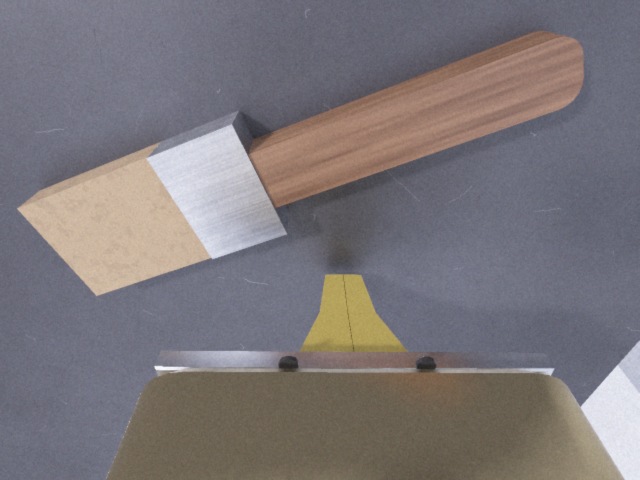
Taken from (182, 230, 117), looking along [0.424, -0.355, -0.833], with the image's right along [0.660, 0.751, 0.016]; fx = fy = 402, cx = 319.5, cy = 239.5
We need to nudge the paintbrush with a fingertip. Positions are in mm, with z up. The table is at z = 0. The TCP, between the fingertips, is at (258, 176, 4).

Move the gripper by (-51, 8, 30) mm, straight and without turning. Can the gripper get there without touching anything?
Yes.
